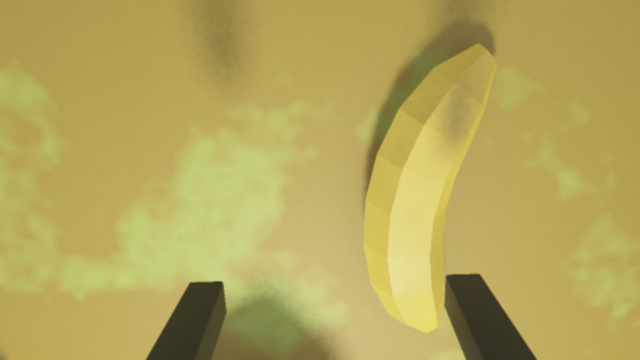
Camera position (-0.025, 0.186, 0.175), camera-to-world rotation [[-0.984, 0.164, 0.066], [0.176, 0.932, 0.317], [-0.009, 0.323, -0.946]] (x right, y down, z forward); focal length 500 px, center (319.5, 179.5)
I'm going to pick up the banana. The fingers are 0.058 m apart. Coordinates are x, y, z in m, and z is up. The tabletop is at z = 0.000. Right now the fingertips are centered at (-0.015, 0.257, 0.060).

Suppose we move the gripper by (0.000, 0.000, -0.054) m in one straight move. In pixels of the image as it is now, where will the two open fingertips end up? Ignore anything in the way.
(252, 217) and (411, 212)

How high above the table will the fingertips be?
0.007 m

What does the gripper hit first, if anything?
The banana

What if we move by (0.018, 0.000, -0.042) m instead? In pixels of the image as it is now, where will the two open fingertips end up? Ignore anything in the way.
(198, 239) and (365, 234)

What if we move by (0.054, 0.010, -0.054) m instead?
(121, 262) and (273, 258)

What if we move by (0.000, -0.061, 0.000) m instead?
(162, 68) and (418, 58)

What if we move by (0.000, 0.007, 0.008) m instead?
(226, 339) and (454, 333)
